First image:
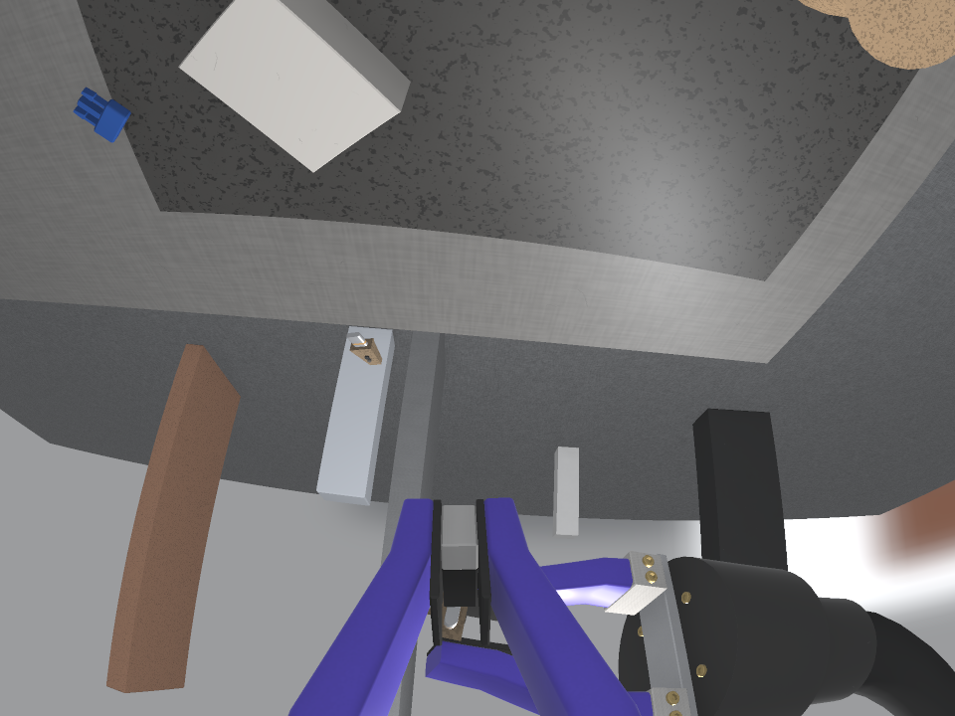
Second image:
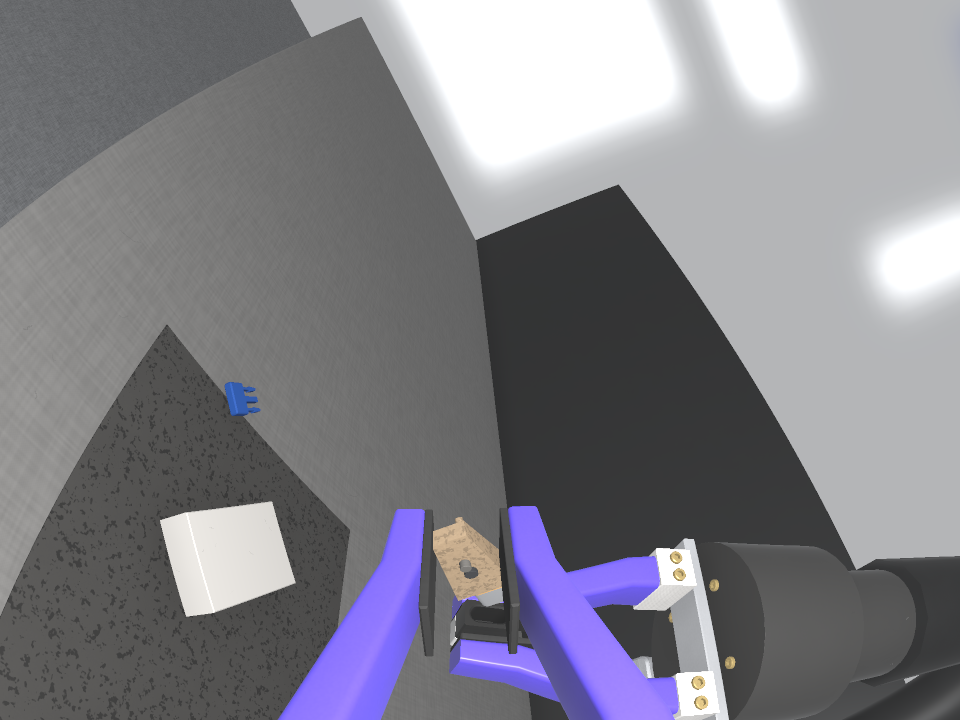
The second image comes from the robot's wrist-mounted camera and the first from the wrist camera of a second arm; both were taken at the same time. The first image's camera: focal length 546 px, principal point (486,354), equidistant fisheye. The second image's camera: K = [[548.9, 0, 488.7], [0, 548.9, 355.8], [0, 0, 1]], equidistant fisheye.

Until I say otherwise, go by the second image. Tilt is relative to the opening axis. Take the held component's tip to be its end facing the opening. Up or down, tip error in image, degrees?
Down 3°
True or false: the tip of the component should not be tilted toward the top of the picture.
False
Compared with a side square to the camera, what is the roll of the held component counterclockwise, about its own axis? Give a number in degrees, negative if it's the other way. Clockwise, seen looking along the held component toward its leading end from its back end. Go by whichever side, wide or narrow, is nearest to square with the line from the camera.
-23
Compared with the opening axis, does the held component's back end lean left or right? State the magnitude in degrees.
left, 35°
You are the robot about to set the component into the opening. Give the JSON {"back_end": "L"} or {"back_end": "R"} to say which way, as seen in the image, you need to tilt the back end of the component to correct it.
{"back_end": "R"}
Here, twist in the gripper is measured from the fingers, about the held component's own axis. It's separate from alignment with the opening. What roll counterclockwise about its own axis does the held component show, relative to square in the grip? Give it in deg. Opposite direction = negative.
7
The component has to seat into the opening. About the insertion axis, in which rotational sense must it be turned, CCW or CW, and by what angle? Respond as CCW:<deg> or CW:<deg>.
CW:11
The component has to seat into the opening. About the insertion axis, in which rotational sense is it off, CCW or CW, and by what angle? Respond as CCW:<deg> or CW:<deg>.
CCW:11
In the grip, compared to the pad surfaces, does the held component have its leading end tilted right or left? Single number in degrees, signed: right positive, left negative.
21
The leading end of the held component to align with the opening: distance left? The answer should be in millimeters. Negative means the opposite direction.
0.1
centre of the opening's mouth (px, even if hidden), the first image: (460,585)
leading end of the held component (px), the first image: (453,608)
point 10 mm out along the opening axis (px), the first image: (460,607)
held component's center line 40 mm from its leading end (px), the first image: (449,618)
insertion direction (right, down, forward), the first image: [0.02, -0.92, -0.38]
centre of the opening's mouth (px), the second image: (489,614)
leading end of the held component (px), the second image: (498,597)
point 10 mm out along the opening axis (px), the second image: (498,603)
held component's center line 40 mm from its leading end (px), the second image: (448,535)
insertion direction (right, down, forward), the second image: [-0.27, 0.72, 0.64]
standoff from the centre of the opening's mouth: 10.1 mm
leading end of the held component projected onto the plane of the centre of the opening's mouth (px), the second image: (490,608)
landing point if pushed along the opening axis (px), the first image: (452,585)
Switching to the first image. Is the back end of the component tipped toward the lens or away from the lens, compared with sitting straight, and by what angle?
Away from the lens, 35°
